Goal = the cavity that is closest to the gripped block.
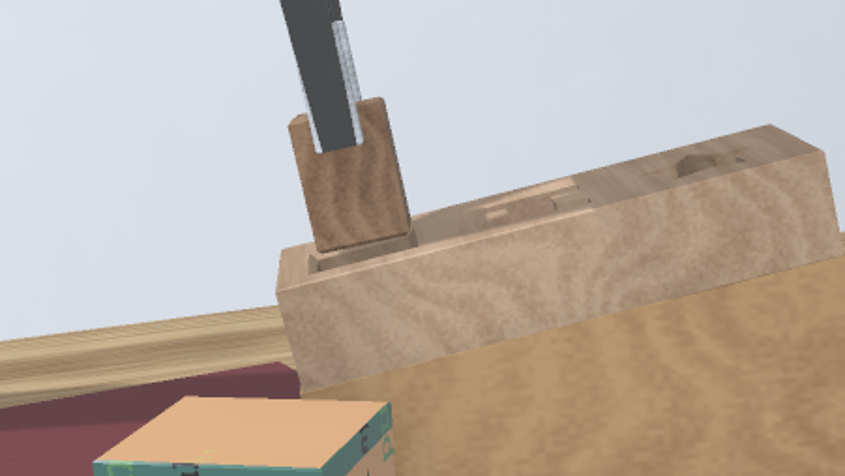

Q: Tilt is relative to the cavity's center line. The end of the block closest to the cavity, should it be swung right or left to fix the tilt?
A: It should be swung right.
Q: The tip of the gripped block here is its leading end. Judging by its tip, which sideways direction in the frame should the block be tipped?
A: Right
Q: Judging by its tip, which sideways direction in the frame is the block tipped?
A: Left
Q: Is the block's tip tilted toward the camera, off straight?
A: Yes.
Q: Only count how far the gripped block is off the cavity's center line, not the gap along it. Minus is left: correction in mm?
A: -1.7 mm
